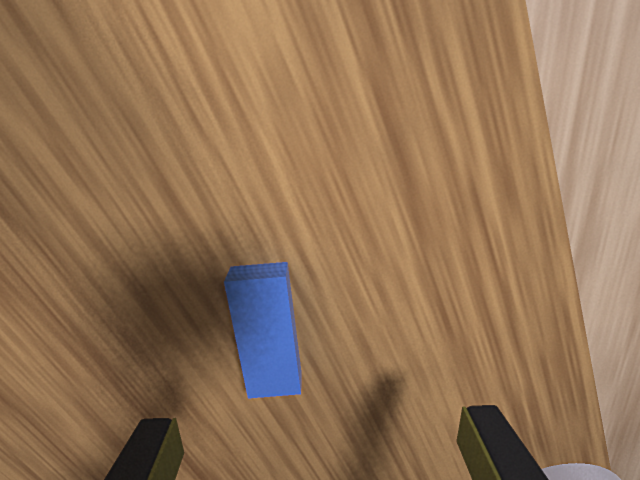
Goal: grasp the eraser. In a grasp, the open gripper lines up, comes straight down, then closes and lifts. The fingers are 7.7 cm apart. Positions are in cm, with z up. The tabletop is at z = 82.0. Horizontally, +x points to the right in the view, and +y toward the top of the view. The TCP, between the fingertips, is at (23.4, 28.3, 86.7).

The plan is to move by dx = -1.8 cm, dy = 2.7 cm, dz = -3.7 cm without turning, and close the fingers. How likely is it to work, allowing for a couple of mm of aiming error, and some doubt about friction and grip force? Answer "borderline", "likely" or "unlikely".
borderline

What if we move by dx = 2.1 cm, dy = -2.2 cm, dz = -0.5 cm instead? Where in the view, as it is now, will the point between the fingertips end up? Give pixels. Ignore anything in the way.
(387, 464)

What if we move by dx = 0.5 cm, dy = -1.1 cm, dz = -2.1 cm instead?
(332, 399)

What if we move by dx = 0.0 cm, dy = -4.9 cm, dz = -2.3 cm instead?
(318, 471)

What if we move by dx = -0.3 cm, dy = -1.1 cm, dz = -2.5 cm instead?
(310, 392)
